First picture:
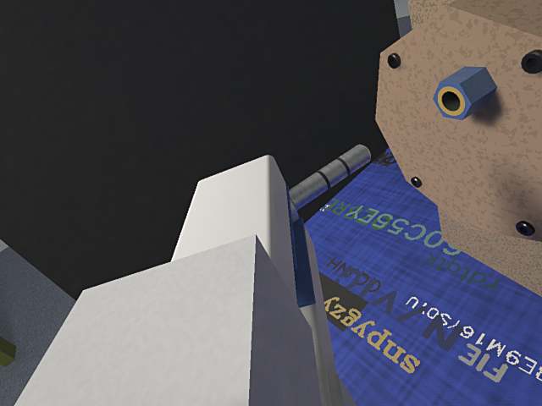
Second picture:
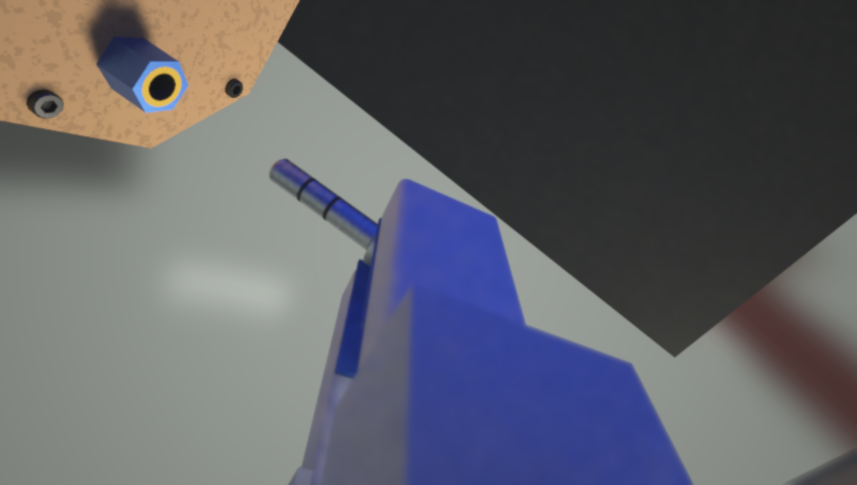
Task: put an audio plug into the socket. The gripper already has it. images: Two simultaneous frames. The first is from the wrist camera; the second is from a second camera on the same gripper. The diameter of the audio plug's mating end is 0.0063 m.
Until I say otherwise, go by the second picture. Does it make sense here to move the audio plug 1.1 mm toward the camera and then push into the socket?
Yes. It's already straight, so go ahead.
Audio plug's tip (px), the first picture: (365, 151)
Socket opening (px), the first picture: (450, 101)
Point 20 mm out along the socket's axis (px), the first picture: (403, 131)
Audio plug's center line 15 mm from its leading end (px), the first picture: (327, 177)
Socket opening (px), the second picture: (162, 87)
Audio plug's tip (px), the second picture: (276, 167)
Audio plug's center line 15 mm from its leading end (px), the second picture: (326, 204)
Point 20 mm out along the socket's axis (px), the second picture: (227, 131)
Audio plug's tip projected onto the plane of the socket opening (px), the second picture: (164, 90)
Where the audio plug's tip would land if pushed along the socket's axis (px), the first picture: (448, 98)
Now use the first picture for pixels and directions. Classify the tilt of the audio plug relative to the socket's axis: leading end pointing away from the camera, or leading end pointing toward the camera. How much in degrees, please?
Away, 2°
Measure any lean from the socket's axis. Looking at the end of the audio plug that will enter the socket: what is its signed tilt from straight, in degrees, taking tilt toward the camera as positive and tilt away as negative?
-2°
